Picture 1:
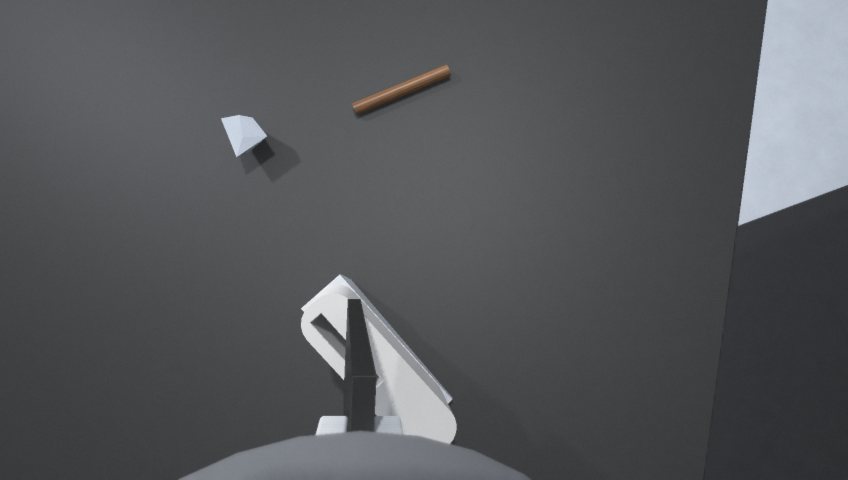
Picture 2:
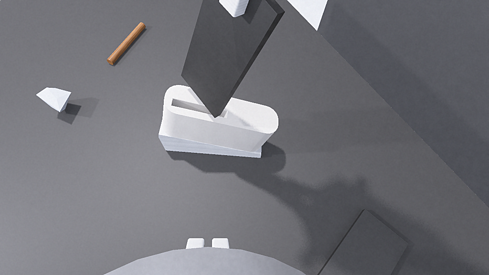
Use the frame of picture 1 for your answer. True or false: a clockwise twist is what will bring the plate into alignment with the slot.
False
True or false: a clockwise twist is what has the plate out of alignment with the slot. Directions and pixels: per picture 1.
True
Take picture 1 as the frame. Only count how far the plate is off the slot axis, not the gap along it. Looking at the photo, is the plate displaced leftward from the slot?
No
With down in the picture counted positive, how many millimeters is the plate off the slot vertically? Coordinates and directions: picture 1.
-5.1 mm
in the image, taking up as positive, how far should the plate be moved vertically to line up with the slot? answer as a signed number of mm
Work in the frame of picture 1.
-5.1 mm
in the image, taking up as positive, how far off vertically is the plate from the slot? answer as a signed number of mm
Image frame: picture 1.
+5.1 mm
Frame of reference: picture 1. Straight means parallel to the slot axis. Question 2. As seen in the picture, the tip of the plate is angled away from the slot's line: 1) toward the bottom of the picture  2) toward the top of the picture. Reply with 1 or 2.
2
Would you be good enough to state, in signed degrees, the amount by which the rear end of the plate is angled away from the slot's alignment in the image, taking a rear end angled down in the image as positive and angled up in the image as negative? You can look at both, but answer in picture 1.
+3°
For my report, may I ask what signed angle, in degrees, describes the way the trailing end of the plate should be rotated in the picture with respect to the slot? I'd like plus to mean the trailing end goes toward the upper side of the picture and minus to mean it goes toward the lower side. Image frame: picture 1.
+3°
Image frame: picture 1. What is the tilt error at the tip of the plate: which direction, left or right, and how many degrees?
Left, 3°
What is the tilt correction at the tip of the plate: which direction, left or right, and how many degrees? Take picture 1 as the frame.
Right, 3°
